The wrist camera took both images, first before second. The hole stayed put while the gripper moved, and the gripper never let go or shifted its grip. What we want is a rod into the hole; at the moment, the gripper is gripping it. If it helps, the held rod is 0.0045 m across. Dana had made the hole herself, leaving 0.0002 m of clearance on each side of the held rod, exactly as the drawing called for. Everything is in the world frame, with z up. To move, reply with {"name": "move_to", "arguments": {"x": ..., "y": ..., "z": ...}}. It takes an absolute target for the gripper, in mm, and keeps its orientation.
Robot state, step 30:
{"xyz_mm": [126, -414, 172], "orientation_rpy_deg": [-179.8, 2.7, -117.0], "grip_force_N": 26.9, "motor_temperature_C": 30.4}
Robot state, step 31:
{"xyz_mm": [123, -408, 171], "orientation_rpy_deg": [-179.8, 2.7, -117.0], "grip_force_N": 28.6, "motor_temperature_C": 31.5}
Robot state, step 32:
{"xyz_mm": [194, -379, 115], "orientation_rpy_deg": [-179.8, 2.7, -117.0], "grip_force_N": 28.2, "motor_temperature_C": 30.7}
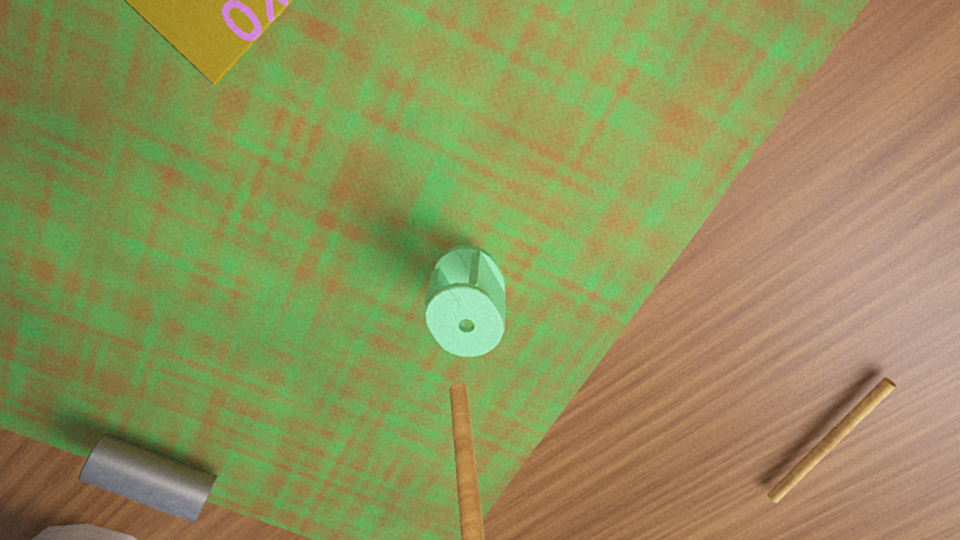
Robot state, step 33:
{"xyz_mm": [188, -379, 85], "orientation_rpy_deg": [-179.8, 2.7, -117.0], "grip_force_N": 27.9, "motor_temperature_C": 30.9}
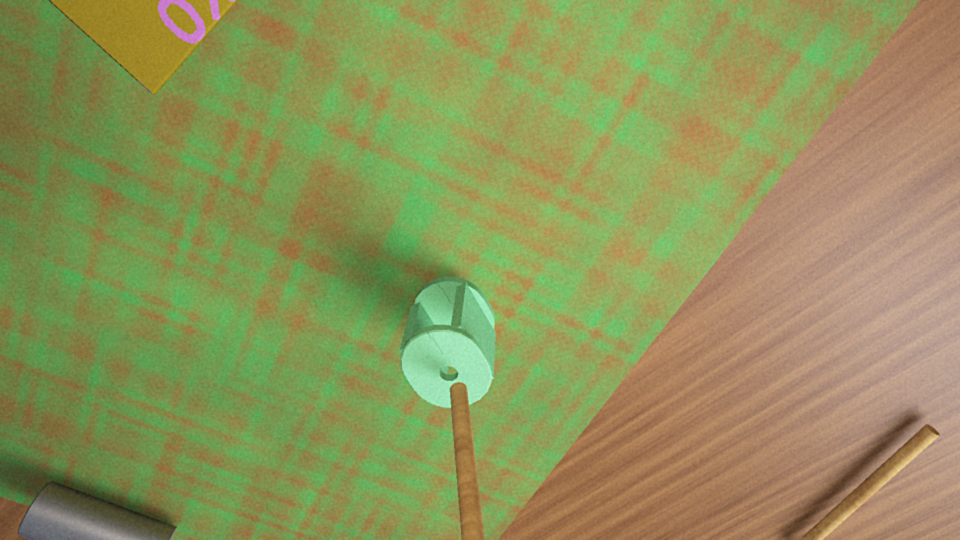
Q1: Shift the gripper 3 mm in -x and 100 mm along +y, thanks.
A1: {"name": "move_to", "arguments": {"x": 185, "y": -279, "z": 85}}
